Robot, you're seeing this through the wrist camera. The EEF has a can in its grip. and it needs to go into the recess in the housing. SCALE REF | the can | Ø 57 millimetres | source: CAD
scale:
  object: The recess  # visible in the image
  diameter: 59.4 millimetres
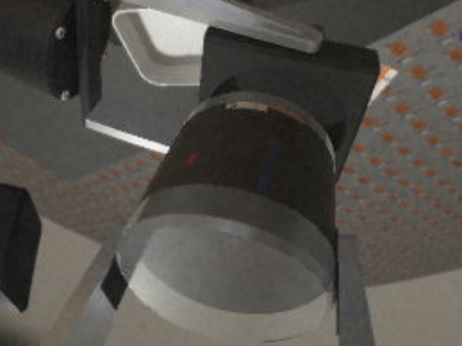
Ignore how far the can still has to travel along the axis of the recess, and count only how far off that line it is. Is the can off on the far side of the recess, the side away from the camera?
No
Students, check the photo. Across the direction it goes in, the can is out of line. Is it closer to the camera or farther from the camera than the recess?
Closer
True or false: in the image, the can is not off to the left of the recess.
False
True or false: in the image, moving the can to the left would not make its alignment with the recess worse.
False
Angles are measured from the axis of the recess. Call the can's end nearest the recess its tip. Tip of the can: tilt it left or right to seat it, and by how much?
Left by 3°
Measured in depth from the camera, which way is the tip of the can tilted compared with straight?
Away from the camera
